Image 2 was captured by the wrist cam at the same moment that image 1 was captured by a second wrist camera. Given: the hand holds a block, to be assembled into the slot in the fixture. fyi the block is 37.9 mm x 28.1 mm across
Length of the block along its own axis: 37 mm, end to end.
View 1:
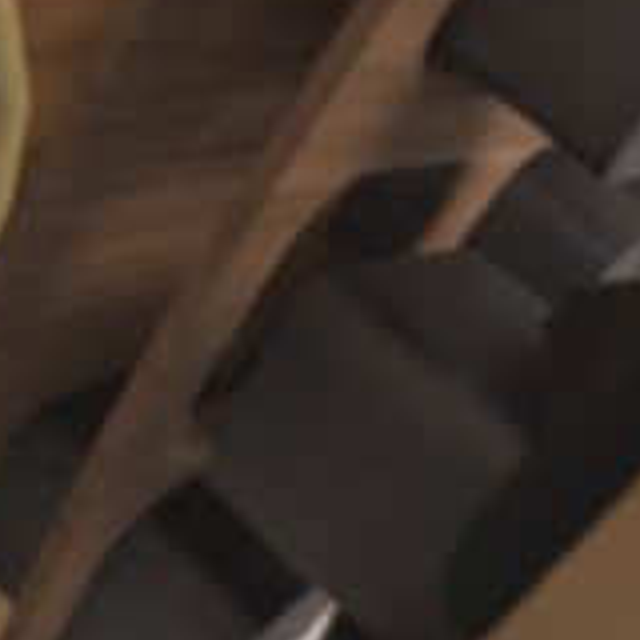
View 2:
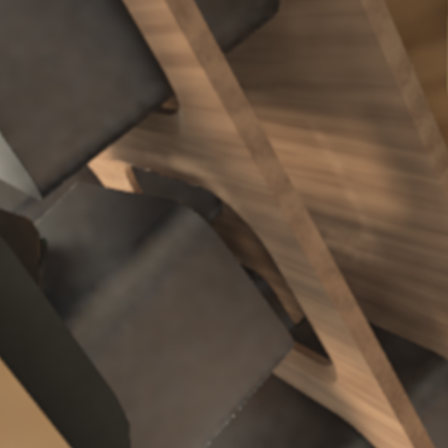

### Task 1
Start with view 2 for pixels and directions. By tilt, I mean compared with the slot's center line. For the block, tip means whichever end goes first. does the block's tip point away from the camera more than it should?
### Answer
yes
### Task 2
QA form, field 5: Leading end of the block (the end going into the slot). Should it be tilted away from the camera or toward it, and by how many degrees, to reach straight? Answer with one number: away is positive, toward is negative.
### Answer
-3°
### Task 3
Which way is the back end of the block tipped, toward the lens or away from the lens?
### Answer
Toward the lens
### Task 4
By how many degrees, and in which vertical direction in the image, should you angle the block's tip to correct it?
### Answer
6° down
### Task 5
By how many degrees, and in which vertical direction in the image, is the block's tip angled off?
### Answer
6° up
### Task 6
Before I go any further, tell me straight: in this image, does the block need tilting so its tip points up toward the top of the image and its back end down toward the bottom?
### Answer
No
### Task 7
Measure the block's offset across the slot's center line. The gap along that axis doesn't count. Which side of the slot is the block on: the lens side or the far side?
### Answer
the lens side
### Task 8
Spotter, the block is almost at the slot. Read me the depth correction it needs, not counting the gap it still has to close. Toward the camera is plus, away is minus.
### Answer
-4.4 mm
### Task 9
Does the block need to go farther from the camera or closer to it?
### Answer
Farther from the camera, by 4.4 mm.
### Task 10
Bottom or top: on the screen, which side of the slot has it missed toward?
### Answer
top
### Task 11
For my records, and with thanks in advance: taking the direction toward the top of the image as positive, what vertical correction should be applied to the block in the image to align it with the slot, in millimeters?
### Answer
-4.0 mm
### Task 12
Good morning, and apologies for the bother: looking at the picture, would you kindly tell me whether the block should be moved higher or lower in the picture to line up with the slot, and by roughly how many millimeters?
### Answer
Lower, by 4.0 mm
